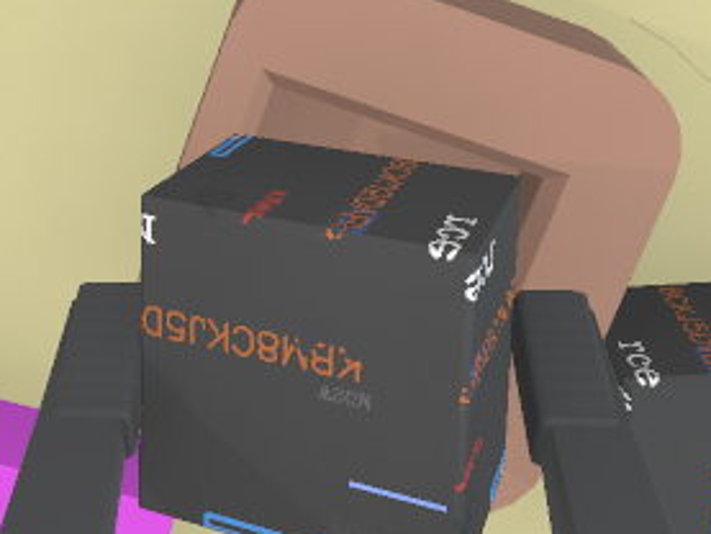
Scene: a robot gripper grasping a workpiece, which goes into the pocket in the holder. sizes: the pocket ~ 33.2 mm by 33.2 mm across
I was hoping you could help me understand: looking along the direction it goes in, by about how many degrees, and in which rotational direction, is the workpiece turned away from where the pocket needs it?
19° counterclockwise
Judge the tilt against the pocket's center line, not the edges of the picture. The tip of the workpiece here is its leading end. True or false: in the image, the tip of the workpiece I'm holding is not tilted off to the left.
True
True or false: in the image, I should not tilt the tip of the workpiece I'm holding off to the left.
False
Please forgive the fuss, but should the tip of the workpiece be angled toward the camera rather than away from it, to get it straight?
Yes
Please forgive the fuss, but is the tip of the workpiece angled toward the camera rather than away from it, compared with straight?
No
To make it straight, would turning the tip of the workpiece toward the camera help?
Yes
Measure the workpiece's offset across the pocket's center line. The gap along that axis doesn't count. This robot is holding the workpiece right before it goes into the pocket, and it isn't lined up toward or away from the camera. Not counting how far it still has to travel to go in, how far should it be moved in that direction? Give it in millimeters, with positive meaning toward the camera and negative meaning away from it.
-0.9 mm
